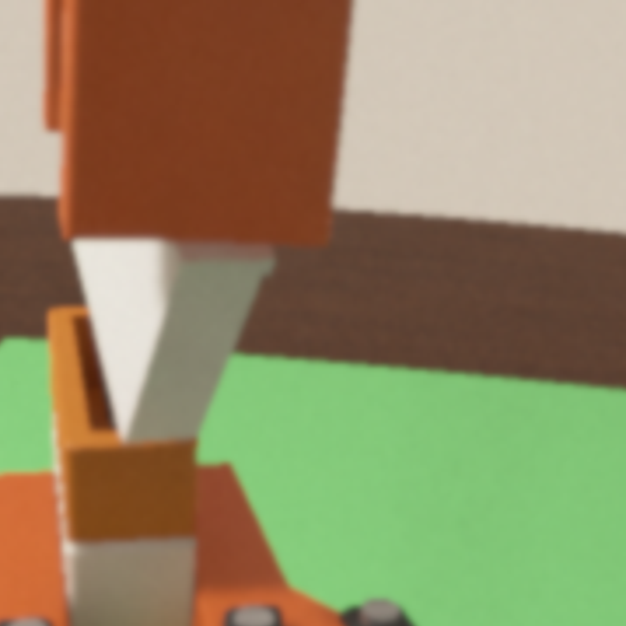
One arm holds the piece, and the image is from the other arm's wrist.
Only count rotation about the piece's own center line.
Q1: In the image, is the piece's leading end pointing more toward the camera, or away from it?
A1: Away
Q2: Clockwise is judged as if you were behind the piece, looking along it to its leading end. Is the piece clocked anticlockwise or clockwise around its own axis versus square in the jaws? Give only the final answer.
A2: Anticlockwise
